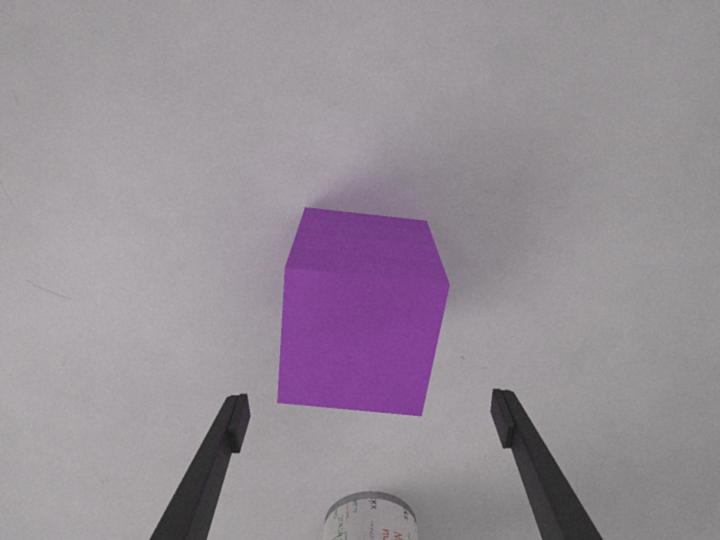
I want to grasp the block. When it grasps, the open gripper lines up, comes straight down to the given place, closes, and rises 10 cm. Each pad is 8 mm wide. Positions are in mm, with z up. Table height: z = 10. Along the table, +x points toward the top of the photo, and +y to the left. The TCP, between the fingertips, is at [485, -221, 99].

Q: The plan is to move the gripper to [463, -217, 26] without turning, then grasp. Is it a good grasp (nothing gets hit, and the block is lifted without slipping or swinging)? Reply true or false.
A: true
